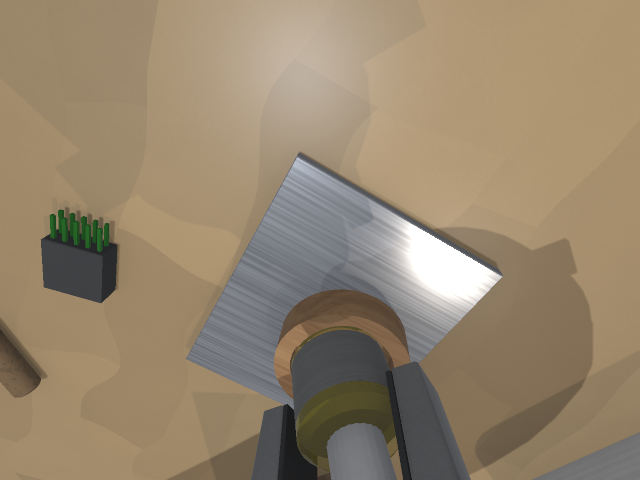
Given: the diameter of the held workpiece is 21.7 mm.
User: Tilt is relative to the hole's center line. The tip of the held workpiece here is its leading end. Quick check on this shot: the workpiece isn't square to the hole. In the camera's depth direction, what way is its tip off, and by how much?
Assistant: Away from the camera, 1.7°
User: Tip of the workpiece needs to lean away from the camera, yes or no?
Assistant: No
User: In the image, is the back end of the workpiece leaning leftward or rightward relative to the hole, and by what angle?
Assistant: Rightward, 11.8°
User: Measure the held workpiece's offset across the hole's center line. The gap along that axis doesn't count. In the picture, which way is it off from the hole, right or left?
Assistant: left
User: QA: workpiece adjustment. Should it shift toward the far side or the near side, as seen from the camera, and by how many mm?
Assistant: Far side, 19.2 mm
